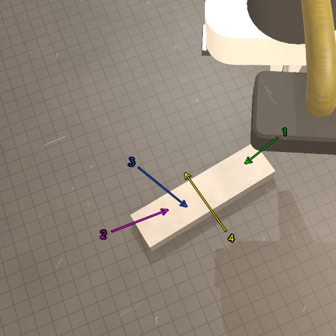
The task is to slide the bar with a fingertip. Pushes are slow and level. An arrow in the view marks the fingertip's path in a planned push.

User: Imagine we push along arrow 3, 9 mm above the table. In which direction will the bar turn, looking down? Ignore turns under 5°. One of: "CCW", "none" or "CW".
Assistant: CCW

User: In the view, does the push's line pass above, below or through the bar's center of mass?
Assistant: Below it

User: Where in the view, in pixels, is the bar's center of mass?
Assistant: (204, 195)

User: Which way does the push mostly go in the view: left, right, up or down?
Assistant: right

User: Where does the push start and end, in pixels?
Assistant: From (138, 167) to (186, 206)
